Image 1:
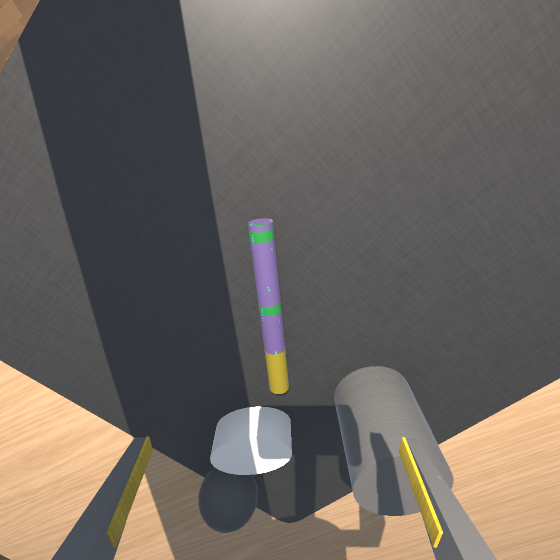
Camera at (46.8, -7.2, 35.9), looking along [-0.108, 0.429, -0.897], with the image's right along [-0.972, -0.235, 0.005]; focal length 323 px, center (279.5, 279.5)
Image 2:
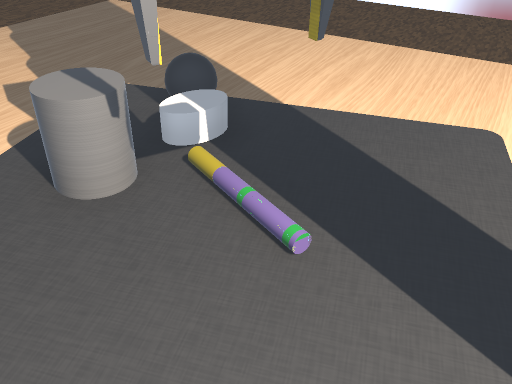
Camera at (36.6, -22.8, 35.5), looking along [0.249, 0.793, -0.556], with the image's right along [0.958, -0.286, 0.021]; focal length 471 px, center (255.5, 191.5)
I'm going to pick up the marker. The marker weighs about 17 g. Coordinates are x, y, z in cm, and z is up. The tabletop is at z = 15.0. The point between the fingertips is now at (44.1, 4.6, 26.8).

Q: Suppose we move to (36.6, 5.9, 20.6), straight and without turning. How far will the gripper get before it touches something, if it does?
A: All the way

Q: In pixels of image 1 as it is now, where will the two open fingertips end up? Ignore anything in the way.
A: (305, 387) and (469, 387)

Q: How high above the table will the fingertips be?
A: 5.6 cm

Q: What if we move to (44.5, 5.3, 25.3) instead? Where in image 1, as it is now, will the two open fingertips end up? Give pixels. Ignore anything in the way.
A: (153, 422) and (376, 422)

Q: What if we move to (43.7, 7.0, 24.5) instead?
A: (171, 435) and (374, 435)

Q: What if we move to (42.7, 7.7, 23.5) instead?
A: (193, 430) and (380, 430)

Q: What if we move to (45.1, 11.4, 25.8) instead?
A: (129, 508) and (326, 508)

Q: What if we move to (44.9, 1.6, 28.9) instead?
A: (106, 438) and (437, 439)

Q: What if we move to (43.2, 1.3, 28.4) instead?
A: (169, 424) and (482, 424)

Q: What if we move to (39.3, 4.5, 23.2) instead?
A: (268, 396) and (463, 397)

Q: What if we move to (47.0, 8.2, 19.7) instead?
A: (141, 375) and (300, 375)
